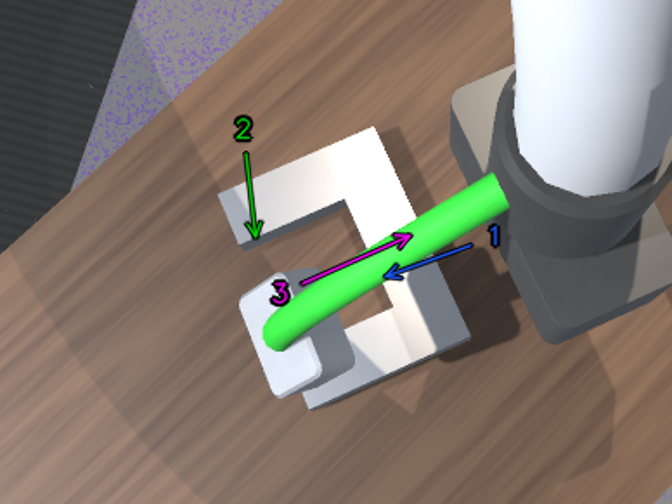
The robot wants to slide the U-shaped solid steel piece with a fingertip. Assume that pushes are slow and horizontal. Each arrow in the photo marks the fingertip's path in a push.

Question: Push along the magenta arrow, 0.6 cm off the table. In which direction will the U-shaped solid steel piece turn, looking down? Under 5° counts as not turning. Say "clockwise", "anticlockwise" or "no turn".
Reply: no turn
